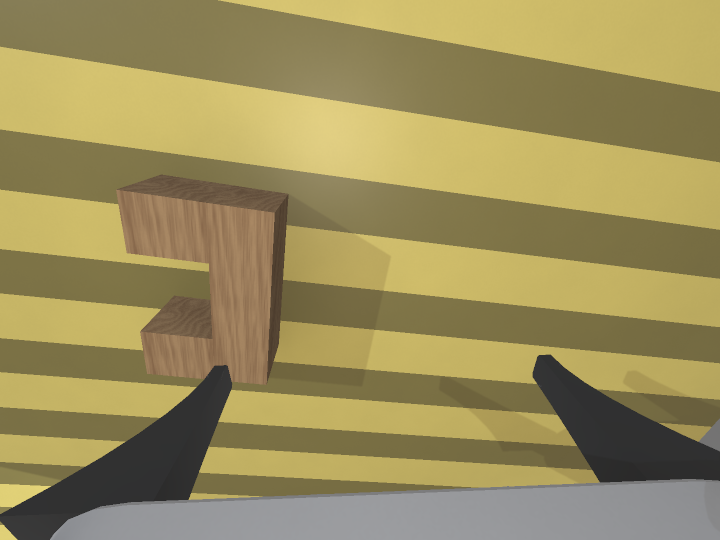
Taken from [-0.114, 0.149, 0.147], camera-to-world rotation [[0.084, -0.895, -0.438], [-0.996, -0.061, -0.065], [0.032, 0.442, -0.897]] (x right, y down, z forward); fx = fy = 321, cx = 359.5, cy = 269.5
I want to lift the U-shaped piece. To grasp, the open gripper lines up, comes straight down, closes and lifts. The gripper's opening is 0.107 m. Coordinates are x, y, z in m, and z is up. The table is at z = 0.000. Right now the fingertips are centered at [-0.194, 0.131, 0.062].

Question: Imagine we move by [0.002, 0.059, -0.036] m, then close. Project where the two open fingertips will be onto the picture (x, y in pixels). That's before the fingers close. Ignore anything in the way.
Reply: [116, 304] and [365, 297]

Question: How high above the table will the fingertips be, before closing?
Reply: 0.026 m

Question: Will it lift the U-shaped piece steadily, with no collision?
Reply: Yes

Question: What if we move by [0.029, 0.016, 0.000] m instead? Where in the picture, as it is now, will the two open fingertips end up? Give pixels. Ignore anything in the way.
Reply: [165, 301] and [513, 292]

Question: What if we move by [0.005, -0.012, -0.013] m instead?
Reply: [272, 341] and [552, 333]

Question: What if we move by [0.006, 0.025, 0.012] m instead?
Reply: [128, 386] and [482, 374]

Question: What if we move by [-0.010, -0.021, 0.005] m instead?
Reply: [288, 408] and [587, 397]

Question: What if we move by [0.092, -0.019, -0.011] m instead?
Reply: [284, 74] and [694, 68]
